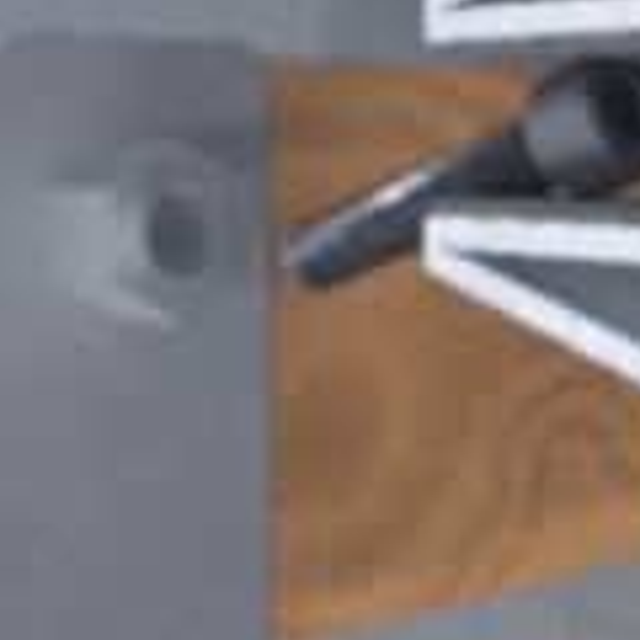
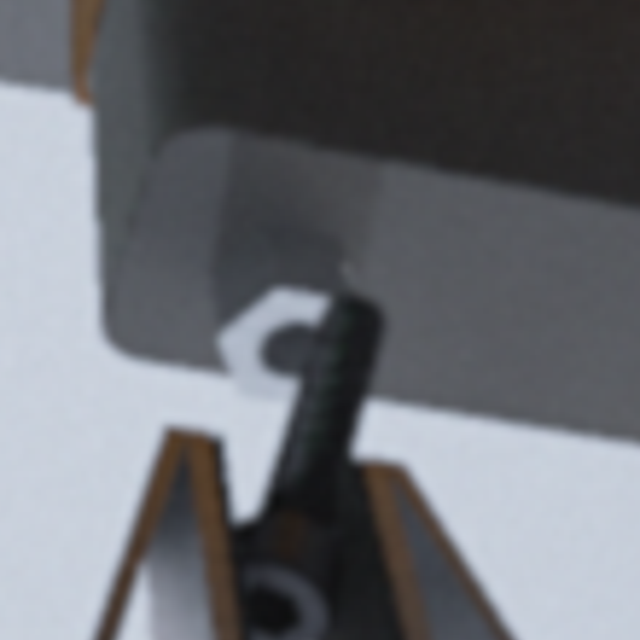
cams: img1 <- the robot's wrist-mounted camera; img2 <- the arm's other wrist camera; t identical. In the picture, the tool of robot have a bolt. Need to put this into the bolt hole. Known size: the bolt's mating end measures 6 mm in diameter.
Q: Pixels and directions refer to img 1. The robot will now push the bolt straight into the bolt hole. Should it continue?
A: Not yet. Tilt the bolt's back end 17.4° toward the bottom of the picture and 2.8° away from the viewer, pivoting on its leading end. Shift the bolt 1.1 mm toward the top of the picture and 8.5 mm toward the viewer. Then push it straight in.
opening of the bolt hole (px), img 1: [184, 233]
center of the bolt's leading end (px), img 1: [311, 257]
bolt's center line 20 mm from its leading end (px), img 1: [466, 186]
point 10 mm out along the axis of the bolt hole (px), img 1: [256, 238]
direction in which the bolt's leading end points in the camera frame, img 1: [-0.66, 0.33, 0.68]
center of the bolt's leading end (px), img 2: [354, 320]
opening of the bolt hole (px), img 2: [295, 350]
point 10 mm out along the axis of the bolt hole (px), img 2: [308, 422]
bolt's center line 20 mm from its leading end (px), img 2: [313, 459]
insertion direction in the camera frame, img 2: [-0.03, -0.61, 0.79]
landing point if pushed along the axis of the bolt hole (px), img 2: [345, 282]
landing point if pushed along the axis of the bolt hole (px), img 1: [273, 254]
